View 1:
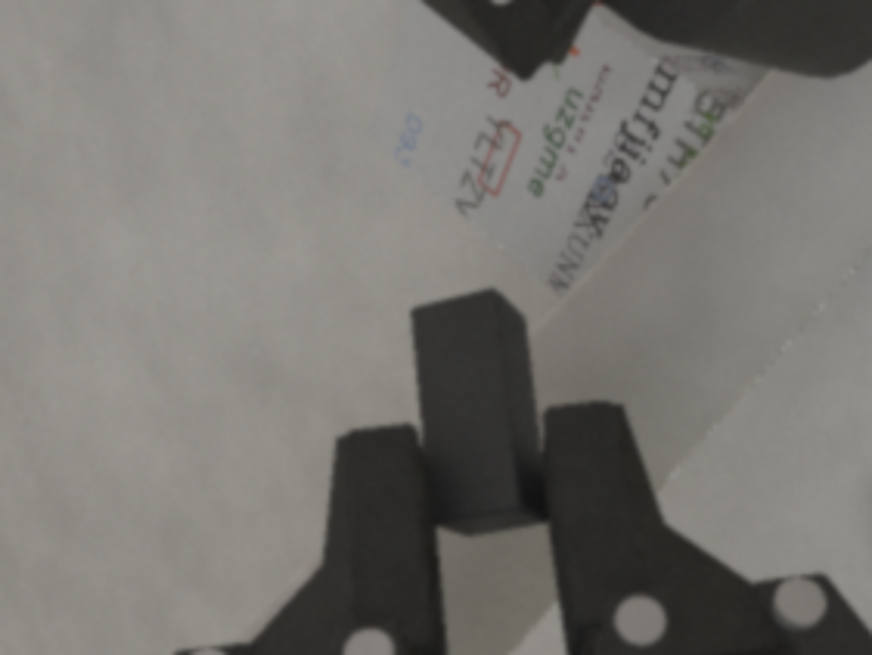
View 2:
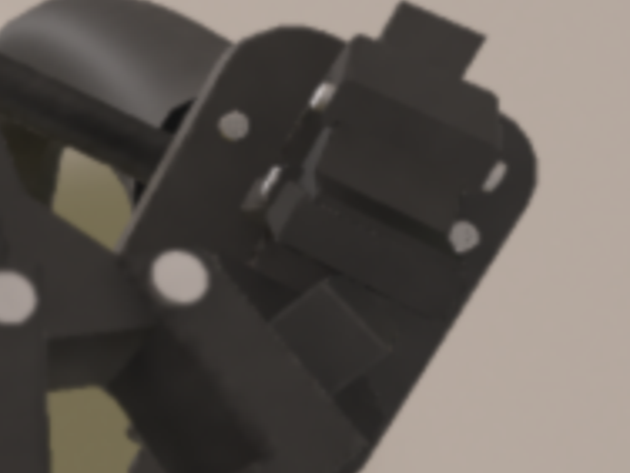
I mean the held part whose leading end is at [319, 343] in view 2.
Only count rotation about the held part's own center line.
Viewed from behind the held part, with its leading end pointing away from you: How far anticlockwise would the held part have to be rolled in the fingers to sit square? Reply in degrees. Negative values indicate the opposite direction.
-20

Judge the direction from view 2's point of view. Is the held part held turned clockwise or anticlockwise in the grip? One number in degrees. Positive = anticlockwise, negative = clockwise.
-20

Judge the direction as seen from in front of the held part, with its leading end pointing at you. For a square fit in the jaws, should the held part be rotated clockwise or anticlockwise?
anticlockwise
